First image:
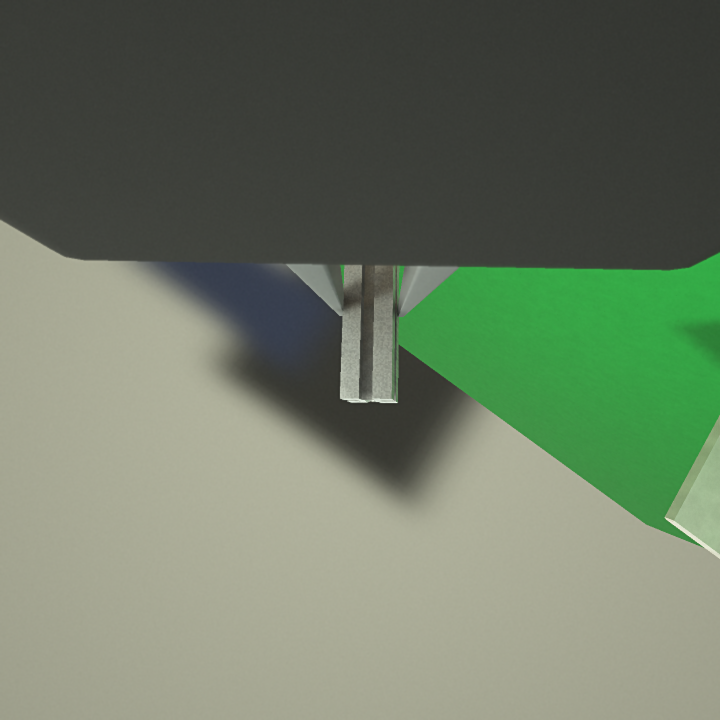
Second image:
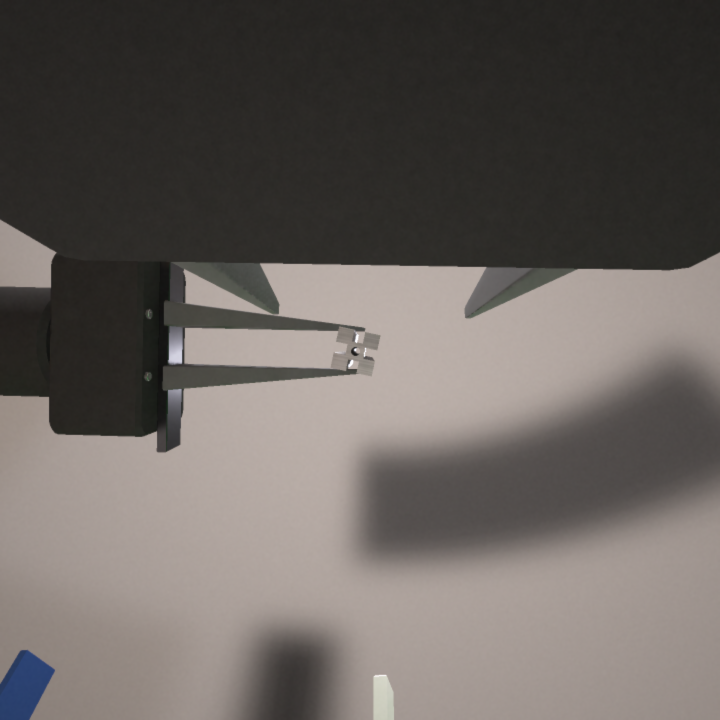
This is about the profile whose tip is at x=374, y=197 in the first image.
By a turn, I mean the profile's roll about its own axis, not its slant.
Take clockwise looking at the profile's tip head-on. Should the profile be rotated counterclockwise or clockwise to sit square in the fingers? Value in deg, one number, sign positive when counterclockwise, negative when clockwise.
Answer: 11
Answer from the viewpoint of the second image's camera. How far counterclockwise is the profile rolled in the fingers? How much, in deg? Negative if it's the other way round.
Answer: -11
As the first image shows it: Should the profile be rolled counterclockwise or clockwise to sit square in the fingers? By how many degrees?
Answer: 11 degrees clockwise
